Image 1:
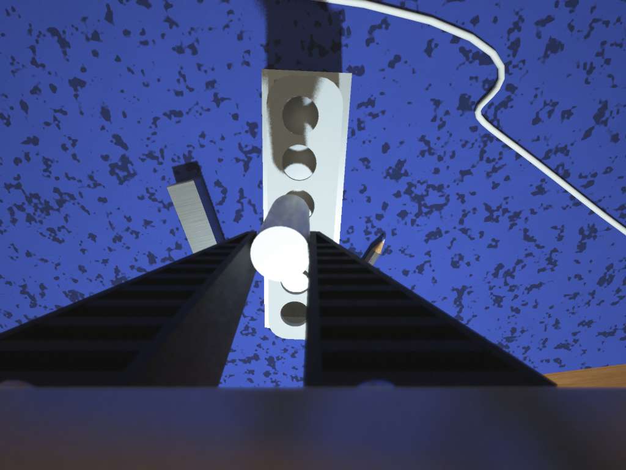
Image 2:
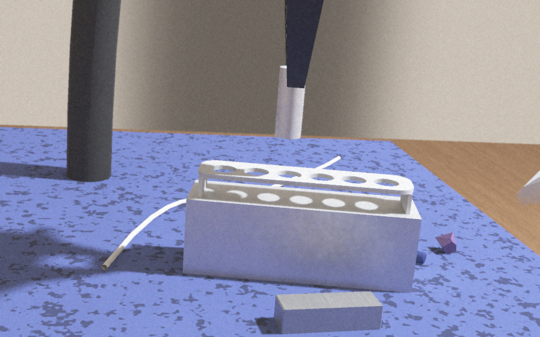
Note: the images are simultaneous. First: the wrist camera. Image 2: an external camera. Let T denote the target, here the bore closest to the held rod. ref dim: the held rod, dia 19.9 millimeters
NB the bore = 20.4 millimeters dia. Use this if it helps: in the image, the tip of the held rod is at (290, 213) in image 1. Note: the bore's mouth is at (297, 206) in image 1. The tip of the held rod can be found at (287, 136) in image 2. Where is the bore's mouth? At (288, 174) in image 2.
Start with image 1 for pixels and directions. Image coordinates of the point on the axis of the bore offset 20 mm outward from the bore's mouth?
(296, 214)

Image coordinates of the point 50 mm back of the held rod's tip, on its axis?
(281, 251)

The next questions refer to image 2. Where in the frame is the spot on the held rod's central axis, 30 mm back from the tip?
(290, 97)

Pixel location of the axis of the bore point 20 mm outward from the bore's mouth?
(290, 149)

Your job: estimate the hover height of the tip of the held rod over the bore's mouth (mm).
31.1 mm

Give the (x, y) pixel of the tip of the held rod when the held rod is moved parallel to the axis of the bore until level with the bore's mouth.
(284, 174)

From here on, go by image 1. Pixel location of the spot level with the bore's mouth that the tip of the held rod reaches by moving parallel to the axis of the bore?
(293, 200)

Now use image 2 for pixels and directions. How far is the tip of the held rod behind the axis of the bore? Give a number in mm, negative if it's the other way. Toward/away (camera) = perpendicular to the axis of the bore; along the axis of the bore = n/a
-2.6

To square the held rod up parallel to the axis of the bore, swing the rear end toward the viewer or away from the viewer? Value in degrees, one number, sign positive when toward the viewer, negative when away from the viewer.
0.7

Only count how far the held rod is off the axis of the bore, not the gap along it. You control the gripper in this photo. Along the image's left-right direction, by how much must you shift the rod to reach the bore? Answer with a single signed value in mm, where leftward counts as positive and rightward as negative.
-3.4 mm

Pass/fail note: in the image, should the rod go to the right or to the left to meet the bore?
To the right
